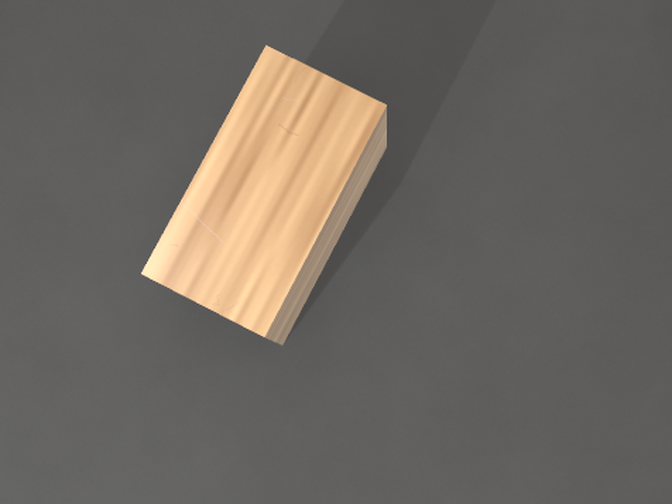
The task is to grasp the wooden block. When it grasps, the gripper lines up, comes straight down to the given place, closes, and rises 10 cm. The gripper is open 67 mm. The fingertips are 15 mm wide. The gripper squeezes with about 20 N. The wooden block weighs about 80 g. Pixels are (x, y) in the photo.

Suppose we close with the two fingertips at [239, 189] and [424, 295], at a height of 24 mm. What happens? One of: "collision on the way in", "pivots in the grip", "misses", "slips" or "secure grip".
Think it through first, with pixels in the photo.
Way in: a finger hits the wooden block at [236, 155].
Answer: collision on the way in
